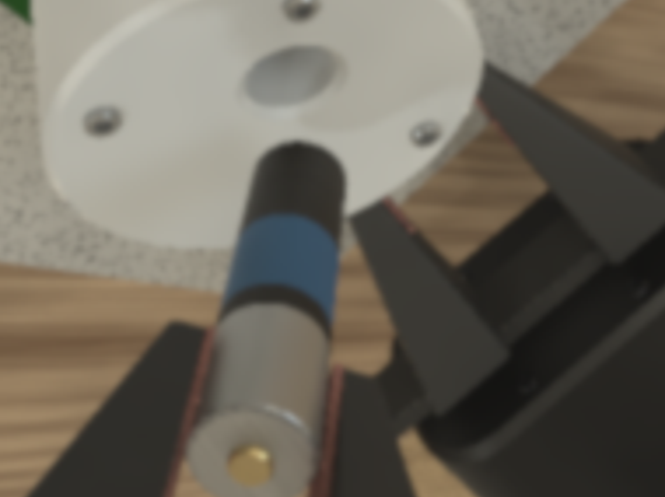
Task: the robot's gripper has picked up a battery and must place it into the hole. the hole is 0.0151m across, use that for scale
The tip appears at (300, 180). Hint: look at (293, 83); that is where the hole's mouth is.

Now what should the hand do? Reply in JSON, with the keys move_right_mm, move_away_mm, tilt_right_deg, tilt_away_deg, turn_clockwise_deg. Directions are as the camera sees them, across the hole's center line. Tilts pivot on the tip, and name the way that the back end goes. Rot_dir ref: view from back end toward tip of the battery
{"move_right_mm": 3.0, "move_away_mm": -5.8, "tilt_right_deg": 14, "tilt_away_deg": 26, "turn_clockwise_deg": 0}
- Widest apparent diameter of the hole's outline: 97 px
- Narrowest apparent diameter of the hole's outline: 59 px
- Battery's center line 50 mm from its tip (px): (251, 459)
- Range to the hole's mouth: 16.9 cm
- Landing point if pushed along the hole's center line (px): (280, 110)
